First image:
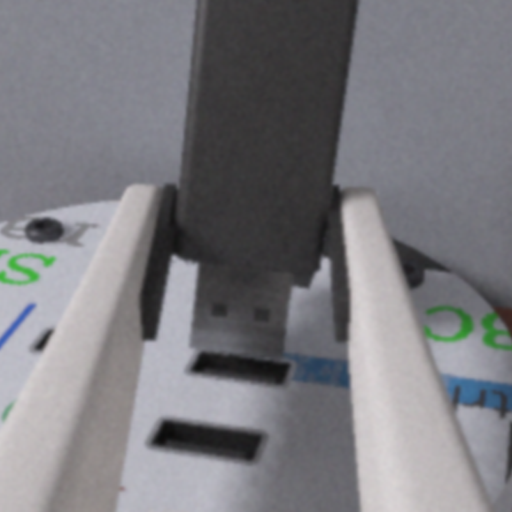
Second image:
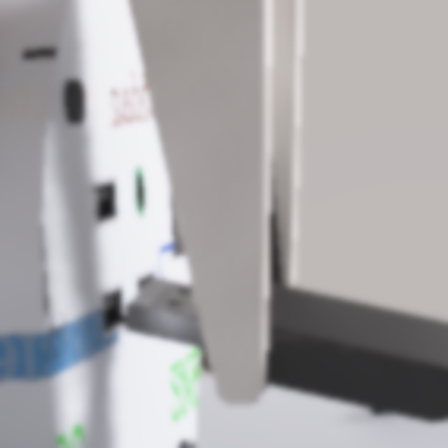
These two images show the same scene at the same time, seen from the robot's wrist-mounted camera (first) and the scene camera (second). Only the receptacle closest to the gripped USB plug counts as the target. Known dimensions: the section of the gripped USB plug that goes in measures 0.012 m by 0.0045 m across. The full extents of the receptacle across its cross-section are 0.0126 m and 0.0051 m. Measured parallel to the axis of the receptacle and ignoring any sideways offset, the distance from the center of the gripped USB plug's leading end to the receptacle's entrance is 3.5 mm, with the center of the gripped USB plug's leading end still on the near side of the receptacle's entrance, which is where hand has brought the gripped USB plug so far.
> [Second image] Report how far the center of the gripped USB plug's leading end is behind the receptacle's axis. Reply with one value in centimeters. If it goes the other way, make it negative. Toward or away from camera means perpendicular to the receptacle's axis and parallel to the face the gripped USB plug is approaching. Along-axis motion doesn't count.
0.03

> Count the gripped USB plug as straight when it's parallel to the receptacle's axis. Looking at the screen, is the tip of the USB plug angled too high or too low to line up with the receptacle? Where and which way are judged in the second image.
Too high

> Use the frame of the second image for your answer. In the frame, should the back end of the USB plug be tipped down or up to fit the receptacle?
up

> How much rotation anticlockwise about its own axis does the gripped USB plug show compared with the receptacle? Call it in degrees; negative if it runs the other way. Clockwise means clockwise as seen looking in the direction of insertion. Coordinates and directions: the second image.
13

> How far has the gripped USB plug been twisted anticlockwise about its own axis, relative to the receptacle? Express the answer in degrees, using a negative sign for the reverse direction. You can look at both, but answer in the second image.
13

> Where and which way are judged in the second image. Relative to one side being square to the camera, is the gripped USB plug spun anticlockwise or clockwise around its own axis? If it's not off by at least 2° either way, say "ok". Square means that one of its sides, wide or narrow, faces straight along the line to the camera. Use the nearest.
Anticlockwise

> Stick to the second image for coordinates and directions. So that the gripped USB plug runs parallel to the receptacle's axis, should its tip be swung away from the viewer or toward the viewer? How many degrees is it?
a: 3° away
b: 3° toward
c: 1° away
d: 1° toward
b

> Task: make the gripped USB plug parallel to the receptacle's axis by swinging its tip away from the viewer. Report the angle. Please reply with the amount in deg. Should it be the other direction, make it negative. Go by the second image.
-3
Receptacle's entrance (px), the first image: (240, 367)
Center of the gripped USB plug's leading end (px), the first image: (236, 348)
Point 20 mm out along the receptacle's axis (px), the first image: (238, 231)
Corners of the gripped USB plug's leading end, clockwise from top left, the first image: (190, 336), (282, 346), (283, 360), (188, 349)
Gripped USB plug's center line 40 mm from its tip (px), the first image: (274, 28)
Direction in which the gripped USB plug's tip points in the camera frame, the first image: [-0.14, 0.94, 0.31]
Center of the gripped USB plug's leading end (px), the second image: (138, 303)
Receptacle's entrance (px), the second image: (113, 309)
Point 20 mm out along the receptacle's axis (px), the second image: (255, 305)
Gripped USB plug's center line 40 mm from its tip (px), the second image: (416, 366)
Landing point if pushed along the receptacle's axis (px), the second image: (113, 303)
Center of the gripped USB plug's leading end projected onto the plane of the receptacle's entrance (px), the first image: (236, 370)

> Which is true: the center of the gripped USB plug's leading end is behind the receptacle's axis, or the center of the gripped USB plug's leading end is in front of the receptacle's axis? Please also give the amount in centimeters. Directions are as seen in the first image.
In front, 0.06 cm
